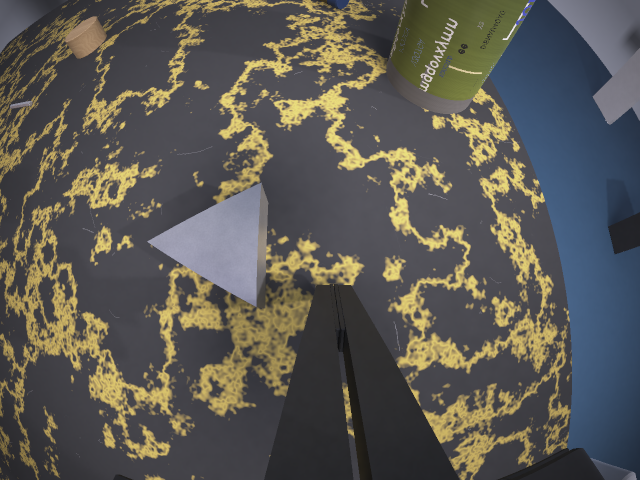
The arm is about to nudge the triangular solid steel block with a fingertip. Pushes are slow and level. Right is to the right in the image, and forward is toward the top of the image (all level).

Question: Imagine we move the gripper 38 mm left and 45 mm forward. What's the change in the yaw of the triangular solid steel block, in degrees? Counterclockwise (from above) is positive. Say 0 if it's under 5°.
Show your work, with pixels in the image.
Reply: The push goes from (333, 294) to (255, 200).
In the image, it goes mostly up.
The center of mass is at (224, 247).
The push's line passes right of the center of mass.
Pushing up, right of the center of mass, turns it counterclockwise.
Answer: 16
